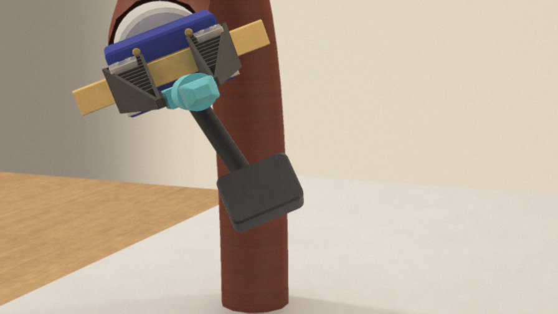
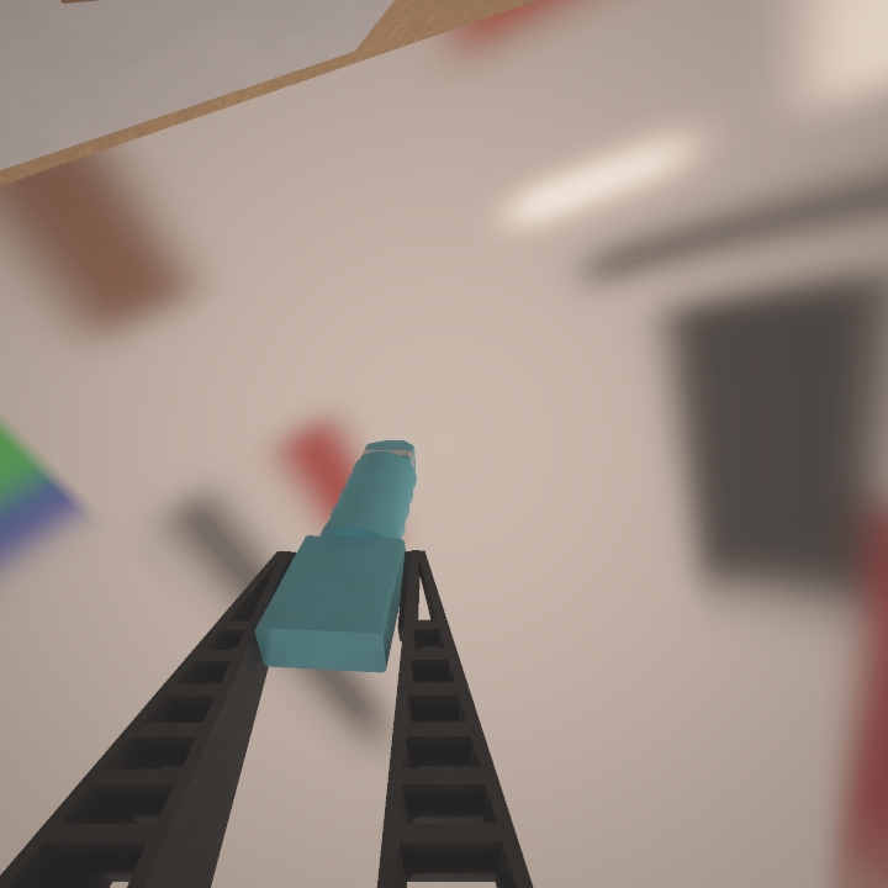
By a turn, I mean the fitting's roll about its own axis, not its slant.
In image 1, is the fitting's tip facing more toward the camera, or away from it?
toward
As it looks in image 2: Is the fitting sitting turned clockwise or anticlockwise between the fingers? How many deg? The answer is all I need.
0 deg
